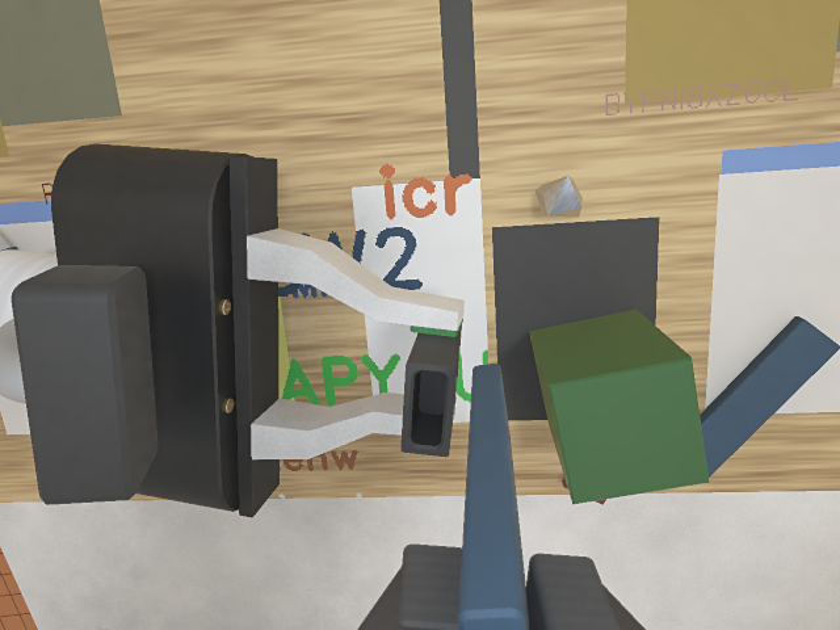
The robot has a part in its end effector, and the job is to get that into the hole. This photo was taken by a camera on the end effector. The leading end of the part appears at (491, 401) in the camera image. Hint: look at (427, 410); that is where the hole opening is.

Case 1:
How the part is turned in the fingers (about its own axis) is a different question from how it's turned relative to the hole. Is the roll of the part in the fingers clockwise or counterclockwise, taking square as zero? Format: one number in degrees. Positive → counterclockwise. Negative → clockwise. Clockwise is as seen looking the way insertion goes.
+13
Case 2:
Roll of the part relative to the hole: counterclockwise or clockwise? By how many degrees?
Counterclockwise, 13°
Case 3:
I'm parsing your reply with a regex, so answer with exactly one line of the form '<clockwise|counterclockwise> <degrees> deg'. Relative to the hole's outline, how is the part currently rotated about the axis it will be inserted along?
counterclockwise 13 deg
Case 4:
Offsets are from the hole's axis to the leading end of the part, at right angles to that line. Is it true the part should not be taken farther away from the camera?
No
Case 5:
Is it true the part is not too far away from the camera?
Yes
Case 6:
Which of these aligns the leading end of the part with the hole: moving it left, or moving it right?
Left
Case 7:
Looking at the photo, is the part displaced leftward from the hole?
No
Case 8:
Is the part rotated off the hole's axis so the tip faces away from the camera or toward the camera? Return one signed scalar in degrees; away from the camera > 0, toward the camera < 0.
+1
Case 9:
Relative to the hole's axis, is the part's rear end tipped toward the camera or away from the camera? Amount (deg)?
Toward, 1°
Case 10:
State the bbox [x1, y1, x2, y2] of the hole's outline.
[410, 373, 445, 447]
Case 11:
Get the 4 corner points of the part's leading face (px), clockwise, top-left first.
(474, 367), (497, 364), (507, 435), (485, 437)
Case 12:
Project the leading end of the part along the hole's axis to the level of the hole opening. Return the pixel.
(490, 387)
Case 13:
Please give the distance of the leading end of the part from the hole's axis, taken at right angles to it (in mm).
18.5 mm
